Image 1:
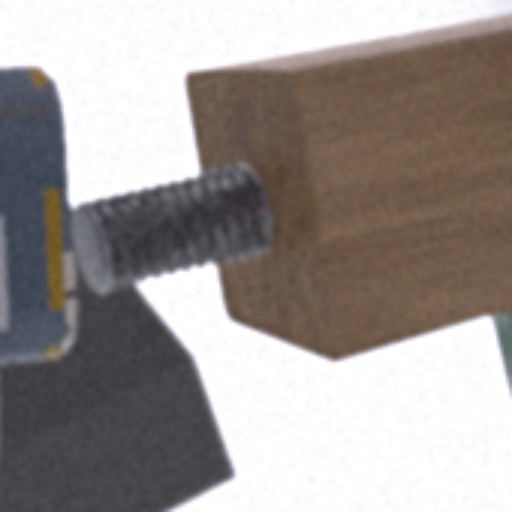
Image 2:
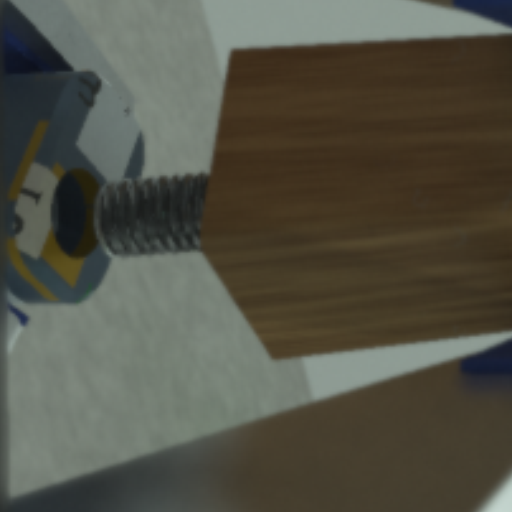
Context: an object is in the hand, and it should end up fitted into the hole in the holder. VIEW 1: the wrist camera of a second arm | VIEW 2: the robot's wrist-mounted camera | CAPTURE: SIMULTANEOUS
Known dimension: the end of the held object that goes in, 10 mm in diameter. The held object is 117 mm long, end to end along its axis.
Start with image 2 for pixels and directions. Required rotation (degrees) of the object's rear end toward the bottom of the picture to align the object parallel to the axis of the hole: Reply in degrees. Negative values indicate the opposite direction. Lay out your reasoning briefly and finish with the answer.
Tip at [109, 219]
30 mm back along its center line: [347, 198]
If it were straight, that would be at [335, 215]
The difference has a component of 16.7 px toward the top of the picture
At about 8.36 px/mm, that's 16.7 / 8.36 = 2.0 mm
Its rear end leans asin(2.0 / 30) = 4° that way, so its tip points toward the bottom of the picture
Final answer: +4
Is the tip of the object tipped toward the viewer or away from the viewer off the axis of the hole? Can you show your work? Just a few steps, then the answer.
Tip at [109, 219]
30 mm back along its center line: [347, 198]
If it were straight, that would be at [335, 215]
The difference has a component of 15.2 px away from the viewer
At about 3.34 px/mm, that's 15.2 / 3.34 = 4.6 mm
Its rear end leans asin(4.6 / 30) = 9° that way, so its tip points toward the viewer
Final answer: toward
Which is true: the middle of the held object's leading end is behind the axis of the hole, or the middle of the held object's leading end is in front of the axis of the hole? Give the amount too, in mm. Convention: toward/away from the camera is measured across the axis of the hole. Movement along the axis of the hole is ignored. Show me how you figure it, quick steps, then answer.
Image 2: tip at [109, 219], hole at [78, 213]
Image 1: tip at [87, 247], hole at [56, 252]
Let g be the gap along the axis, d the offset away from image 2's camera, and s the offset downward in image 2
s ≈ 0.9 mm
In image 2 it looks 3.6 mm out along the axis: 0.83 g + 0.56 d = 3.6
In image 1 it looks 3.1 mm out along the axis: 0.98 g - 0.14 d - 0.13 s = 3.1
Solving: g = 3.5 mm, d = 1.3 mm
Final answer: 1.3 mm behind
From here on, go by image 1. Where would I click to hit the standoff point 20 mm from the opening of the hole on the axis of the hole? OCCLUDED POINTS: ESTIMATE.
[251, 237]
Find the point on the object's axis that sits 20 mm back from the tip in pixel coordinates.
[269, 204]
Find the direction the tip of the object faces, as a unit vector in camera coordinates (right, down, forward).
[-0.95, 0.22, -0.21]
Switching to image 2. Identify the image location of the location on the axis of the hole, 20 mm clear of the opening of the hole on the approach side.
[226, 210]
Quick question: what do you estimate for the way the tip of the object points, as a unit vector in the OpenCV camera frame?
[-0.99, 0.09, 0.08]
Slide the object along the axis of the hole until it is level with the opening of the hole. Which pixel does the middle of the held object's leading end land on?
[85, 220]
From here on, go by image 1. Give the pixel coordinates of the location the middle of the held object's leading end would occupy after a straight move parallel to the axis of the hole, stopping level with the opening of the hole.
[53, 250]
